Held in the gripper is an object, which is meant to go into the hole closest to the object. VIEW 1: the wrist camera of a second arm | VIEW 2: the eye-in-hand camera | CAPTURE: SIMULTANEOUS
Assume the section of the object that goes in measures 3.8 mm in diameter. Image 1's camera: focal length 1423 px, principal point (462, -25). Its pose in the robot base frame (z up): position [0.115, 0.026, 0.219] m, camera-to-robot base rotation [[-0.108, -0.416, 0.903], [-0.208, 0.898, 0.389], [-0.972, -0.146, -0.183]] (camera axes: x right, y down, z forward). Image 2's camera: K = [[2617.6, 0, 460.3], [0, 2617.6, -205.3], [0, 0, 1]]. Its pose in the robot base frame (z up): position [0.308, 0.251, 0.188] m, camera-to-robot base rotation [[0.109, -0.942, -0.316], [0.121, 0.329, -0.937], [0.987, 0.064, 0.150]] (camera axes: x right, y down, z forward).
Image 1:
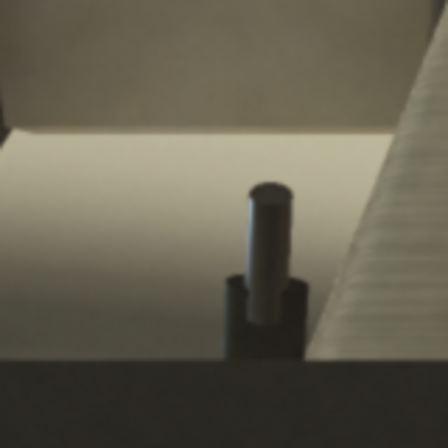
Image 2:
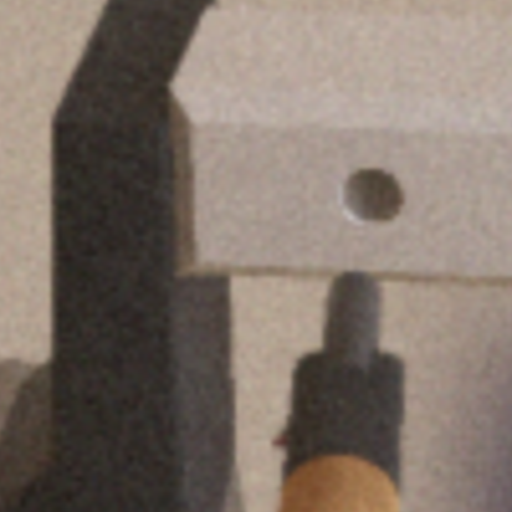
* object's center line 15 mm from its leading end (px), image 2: (345, 416)
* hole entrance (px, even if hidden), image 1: (267, 98)
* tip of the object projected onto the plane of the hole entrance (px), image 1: (266, 121)
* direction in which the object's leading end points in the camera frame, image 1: [0.09, -0.92, -0.39]
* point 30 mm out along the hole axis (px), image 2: (310, 424)

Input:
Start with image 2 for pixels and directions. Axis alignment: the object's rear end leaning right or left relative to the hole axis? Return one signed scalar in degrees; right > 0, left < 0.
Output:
5.4

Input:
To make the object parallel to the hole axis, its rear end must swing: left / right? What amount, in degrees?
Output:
left, 5.4°
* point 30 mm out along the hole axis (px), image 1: (286, 378)
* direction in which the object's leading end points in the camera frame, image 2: [0.00, -0.34, 0.94]
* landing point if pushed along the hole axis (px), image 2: (367, 245)

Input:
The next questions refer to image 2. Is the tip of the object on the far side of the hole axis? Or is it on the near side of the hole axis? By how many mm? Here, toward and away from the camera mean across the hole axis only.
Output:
far side, 3.8 mm
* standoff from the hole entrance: 7.0 mm
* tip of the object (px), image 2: (354, 293)
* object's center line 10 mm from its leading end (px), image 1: (266, 292)
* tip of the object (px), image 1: (270, 193)

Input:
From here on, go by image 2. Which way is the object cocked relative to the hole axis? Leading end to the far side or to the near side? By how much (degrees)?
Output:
near side, 0.7°

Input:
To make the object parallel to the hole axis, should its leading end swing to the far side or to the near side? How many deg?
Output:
far side, 0.7°
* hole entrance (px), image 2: (371, 196)

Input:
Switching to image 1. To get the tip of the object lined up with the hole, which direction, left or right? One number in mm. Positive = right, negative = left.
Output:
0.3
